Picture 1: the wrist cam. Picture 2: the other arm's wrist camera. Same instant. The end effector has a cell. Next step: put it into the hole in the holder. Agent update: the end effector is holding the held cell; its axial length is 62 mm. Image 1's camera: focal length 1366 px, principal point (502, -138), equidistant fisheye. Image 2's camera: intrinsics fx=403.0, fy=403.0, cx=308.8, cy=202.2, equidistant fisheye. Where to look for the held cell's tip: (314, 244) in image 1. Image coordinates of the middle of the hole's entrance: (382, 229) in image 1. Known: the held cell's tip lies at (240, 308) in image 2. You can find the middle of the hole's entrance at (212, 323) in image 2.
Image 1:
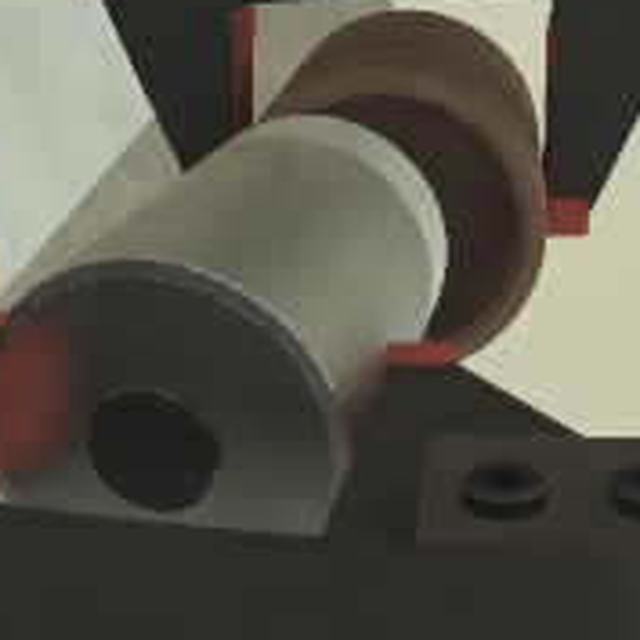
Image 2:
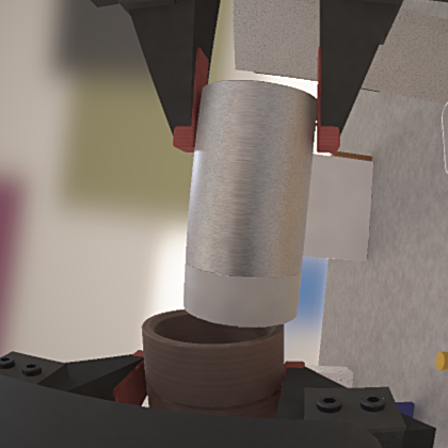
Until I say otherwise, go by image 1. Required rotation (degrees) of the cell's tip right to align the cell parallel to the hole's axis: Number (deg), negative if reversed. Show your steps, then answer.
Tip at (314, 244)
50 mm back along its center line: (194, 396)
If it were straight, that would be at (239, 419)
The difference has a component of 50.3 px left
At about 11.25 px/mm, that's 50.3 / 11.25 = 4.5 mm
Its tail end leans asin(4.5 / 50) = 5° that way, so its tip points right
Answer: -5
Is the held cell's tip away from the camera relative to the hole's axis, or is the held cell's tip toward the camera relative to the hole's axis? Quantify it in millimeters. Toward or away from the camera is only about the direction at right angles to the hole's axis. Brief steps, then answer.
Image 1: tip at (314, 244), hole at (382, 229)
Image 2: tip at (240, 308), hole at (212, 323)
Let g be the gap along the axis, d the offset away from image 1's camera, and s the offset to the right in image 1
s ≈ -7.3 mm
In image 1 it looks 4.2 mm out along the axis: 0.32 g + 0.94 d + 0.06 s = 4.2
In image 2 it looks 4.2 mm out along the axis: 0.96 g + 0.24 d + 0.15 s = 4.2
Solving: g = 4.7 mm, d = 3.3 mm
Answer: away, 3.3 mm
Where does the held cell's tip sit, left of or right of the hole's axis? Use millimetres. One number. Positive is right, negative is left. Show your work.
Tip at (314, 244), hole at (382, 229)
Gap along the axis ≈ 4.7 mm
Pushed straight in, it lands at (319, 232)
Its miss has a component of 57.9 px left
Scale that way ≈ 7.93 px/mm
Offset = 57.9 / 7.93 = 7.3 mm
Answer: -7.3
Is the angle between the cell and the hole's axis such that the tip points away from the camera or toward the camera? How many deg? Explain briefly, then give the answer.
Tip at (314, 244)
50 mm back along its center line: (194, 396)
If it were straight, that would be at (239, 419)
The difference has a component of 4.2 px toward the camera
At about 9.61 px/mm, that's 4.2 / 9.61 = 0.4 mm
Its tail end leans asin(0.4 / 50) = 0° that way
Answer: 0°
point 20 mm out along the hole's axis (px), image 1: (366, 283)
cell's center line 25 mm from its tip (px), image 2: (246, 222)
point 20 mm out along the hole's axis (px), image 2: (211, 255)
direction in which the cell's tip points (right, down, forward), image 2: [-0.10, 0.99, 0.02]
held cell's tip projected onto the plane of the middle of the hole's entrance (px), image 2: (240, 324)
